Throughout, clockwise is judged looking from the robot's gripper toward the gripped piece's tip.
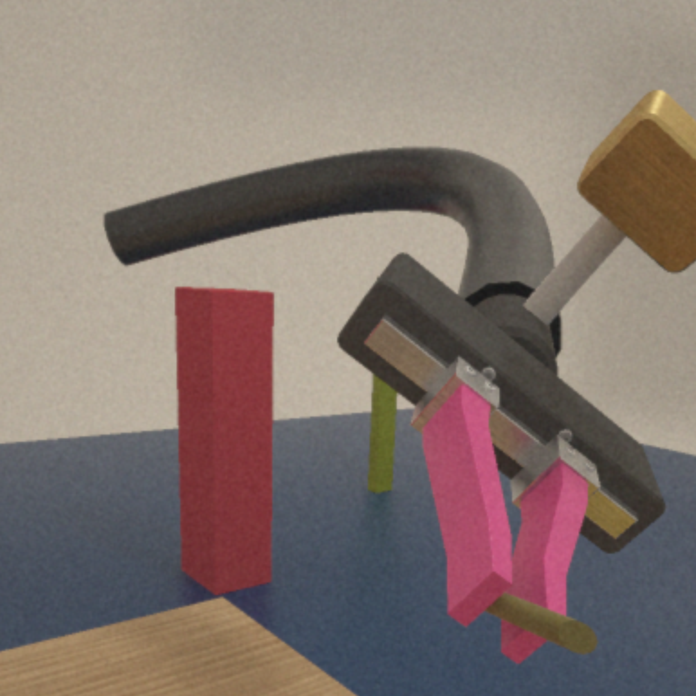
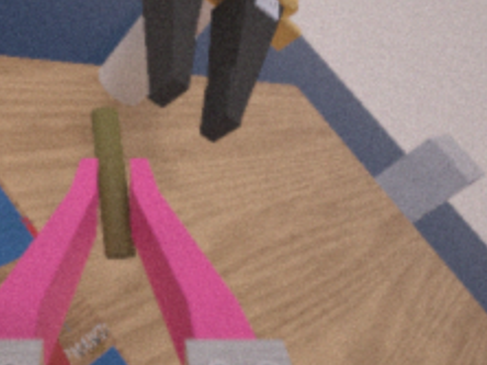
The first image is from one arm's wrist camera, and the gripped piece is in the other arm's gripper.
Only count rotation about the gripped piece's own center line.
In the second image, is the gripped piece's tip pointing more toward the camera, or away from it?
away
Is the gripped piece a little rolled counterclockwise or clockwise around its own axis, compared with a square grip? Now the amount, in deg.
clockwise, 8°
